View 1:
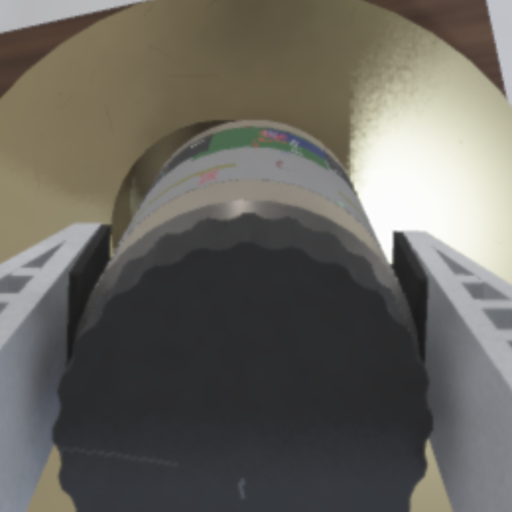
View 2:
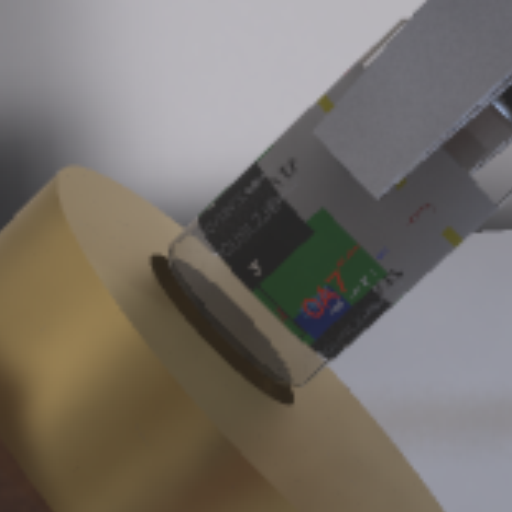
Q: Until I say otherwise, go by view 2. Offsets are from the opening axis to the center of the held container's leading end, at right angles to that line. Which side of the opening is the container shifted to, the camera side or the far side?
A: The far side, 5.8 mm.
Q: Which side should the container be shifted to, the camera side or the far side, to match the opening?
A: The camera side, 5.8 mm.
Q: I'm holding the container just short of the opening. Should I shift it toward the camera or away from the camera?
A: I should shift it toward the camera.
